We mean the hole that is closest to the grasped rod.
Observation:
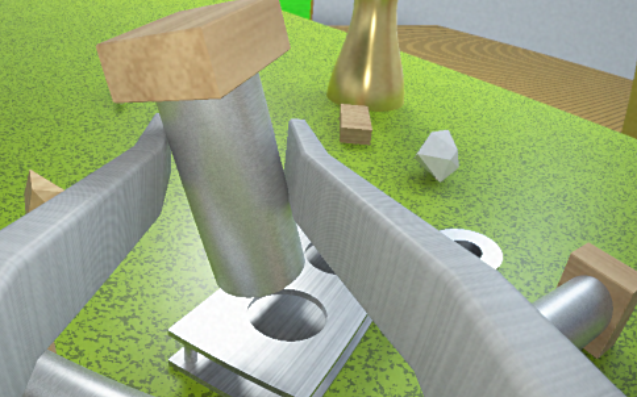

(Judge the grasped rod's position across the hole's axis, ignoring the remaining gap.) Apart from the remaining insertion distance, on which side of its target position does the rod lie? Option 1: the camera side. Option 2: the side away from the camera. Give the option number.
1
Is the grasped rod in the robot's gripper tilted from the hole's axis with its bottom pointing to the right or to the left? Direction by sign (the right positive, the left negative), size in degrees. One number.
17.7
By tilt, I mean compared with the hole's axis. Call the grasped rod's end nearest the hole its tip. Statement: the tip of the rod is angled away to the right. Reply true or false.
true
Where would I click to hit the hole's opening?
(287,313)
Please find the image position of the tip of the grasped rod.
(259,267)
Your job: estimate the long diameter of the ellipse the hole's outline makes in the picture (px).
81 px
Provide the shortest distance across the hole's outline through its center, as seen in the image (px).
52 px
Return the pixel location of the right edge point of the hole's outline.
(327,317)
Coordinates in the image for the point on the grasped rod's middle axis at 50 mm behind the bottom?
(216,121)
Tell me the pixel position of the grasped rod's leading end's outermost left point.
(216,271)
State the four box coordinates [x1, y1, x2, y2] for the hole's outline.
[246, 288, 327, 341]
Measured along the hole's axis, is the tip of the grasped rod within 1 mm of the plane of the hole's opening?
no
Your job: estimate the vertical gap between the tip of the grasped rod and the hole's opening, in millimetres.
27.0 mm
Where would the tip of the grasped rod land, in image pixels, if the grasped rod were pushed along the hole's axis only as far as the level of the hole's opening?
(252,328)
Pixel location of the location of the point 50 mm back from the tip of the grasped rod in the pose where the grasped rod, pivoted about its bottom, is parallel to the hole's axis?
(275,116)
